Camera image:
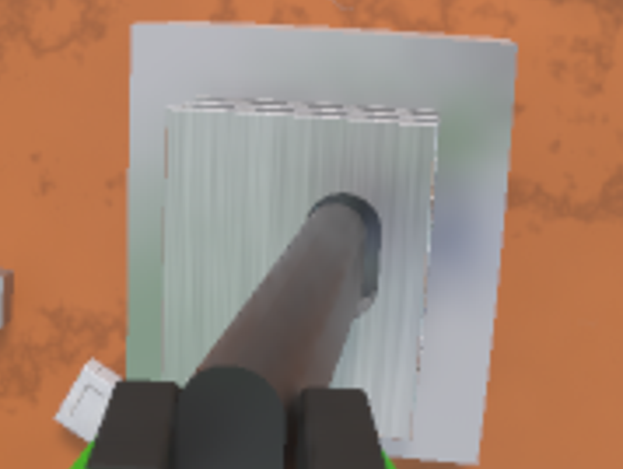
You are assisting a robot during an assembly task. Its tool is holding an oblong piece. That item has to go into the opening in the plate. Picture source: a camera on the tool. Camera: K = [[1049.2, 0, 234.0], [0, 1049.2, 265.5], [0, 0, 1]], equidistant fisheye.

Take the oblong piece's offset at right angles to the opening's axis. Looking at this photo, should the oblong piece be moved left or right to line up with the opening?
It should be moved right.
